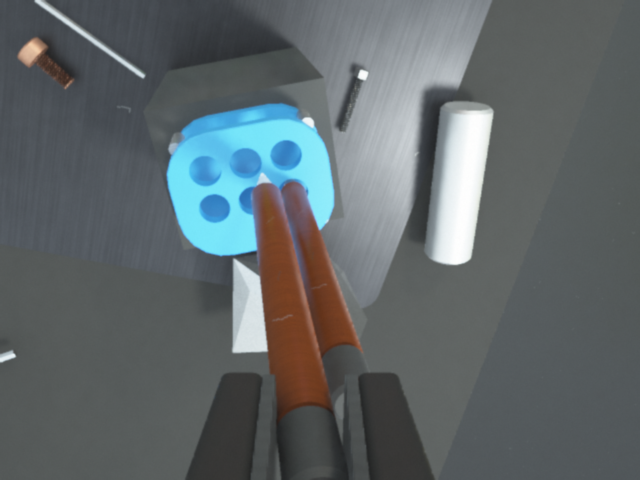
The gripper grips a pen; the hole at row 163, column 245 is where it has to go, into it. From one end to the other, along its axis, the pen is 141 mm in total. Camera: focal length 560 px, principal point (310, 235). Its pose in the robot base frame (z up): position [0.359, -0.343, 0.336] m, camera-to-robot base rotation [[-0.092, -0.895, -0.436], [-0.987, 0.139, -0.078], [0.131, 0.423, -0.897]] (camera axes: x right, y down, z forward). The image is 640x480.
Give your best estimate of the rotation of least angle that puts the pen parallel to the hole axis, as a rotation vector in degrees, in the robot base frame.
[0, 0, 0]
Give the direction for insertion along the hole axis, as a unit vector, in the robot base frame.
[0.00, 0.00, -1.00]
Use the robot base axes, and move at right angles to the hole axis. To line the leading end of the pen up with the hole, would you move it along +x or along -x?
+x
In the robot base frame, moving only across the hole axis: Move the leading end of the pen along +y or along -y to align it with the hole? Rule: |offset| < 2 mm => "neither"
+y
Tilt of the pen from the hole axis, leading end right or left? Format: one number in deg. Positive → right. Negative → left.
0
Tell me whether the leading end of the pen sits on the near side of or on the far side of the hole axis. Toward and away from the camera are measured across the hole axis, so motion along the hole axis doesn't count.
far side
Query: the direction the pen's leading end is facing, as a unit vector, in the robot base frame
[0.00, 0.00, -1.00]
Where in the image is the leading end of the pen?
(262, 174)
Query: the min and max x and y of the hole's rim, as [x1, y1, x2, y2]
[229, 147, 261, 178]
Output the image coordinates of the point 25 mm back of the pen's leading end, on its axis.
(266, 199)
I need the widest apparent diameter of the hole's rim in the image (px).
32 px
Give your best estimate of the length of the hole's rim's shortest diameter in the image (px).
30 px
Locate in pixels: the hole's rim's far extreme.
(247, 178)
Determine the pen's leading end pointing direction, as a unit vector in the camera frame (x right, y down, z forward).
[-0.13, -0.42, 0.90]
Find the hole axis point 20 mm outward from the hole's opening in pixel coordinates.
(247, 181)
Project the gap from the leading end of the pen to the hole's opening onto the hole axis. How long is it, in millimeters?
8.0 mm
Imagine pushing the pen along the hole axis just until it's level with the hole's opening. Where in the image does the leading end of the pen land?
(261, 167)
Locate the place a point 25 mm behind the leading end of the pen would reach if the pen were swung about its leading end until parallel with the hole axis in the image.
(266, 199)
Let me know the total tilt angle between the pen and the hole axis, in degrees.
0 degrees
